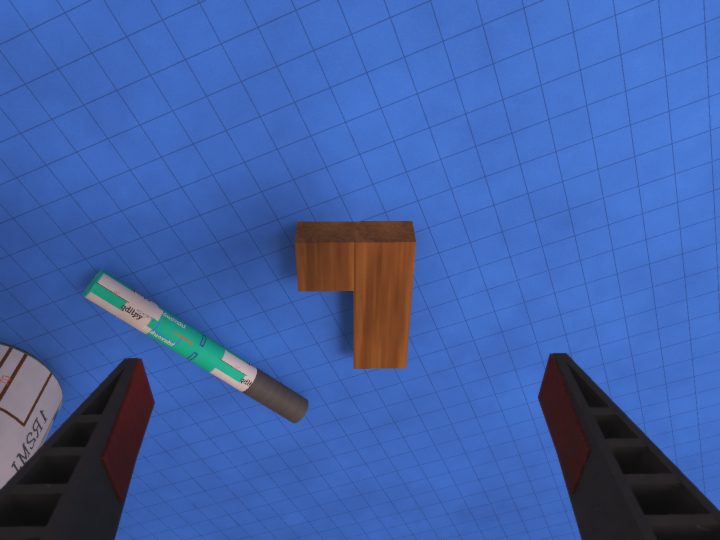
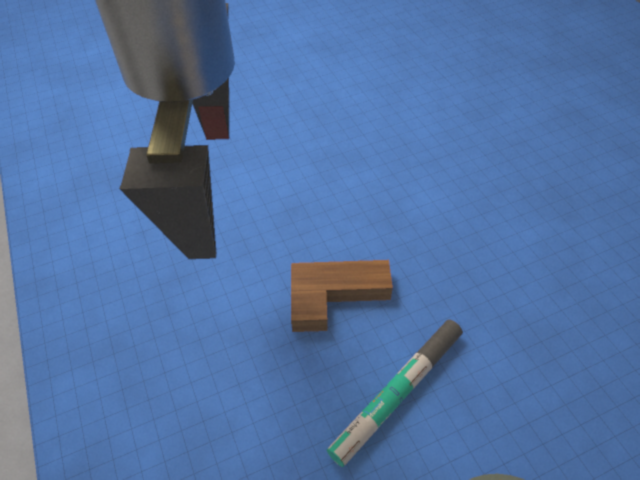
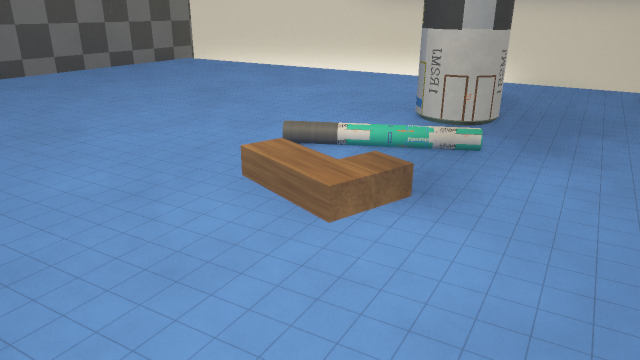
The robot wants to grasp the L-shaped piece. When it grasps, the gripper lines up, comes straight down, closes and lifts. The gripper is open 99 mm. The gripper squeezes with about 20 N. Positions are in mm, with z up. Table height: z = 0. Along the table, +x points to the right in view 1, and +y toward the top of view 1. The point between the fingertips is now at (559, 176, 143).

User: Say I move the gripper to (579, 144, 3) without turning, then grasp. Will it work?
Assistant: No.

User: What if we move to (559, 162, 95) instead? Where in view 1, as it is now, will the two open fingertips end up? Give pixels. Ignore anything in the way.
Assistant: (196, 299) and (496, 296)

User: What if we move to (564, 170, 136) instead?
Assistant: (179, 374) and (550, 370)

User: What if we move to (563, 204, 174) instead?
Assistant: (95, 399) and (639, 392)

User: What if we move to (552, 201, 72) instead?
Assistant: (171, 161) and (478, 159)

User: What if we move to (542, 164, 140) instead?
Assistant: (98, 403) and (469, 398)

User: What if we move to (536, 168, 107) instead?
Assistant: (109, 309) and (432, 306)

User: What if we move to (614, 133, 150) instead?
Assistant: (370, 498) and (712, 492)
